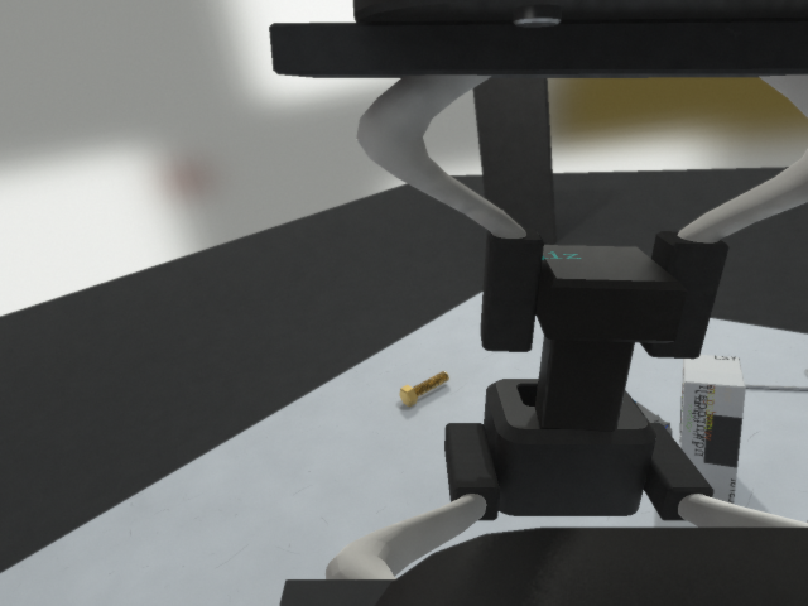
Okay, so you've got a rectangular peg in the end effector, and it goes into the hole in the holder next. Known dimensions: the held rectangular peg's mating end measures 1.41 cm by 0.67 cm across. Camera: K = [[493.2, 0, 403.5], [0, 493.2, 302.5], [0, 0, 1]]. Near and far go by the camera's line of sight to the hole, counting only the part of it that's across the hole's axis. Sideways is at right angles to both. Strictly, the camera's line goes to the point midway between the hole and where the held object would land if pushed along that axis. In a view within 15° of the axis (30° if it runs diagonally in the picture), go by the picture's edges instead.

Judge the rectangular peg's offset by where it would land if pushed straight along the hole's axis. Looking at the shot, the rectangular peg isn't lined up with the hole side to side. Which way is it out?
Right
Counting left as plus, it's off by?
-4 mm
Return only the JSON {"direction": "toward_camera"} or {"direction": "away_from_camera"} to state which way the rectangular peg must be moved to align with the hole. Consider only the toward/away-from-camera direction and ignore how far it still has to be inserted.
{"direction": "away_from_camera"}
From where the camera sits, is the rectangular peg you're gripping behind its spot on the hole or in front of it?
In front
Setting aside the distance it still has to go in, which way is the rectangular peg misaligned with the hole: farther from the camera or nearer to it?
Nearer
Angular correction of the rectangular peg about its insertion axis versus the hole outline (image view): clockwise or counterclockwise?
counterclockwise
